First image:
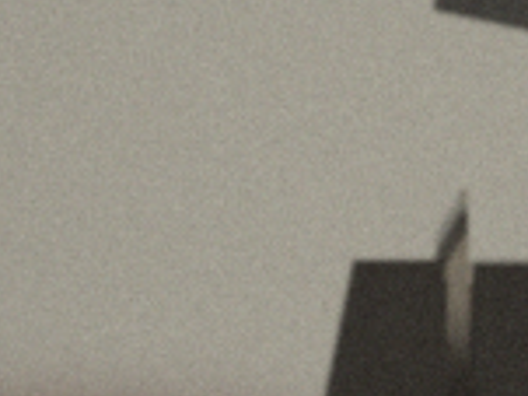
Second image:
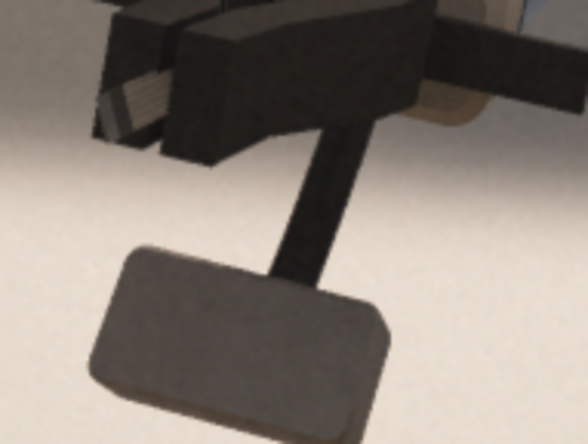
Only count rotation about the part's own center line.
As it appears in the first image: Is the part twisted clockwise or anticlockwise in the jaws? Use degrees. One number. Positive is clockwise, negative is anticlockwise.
25.0

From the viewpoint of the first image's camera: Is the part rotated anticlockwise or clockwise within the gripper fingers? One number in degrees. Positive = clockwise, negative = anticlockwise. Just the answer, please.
25.0

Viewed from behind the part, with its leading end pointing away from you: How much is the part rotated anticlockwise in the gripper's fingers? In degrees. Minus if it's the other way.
-25.0
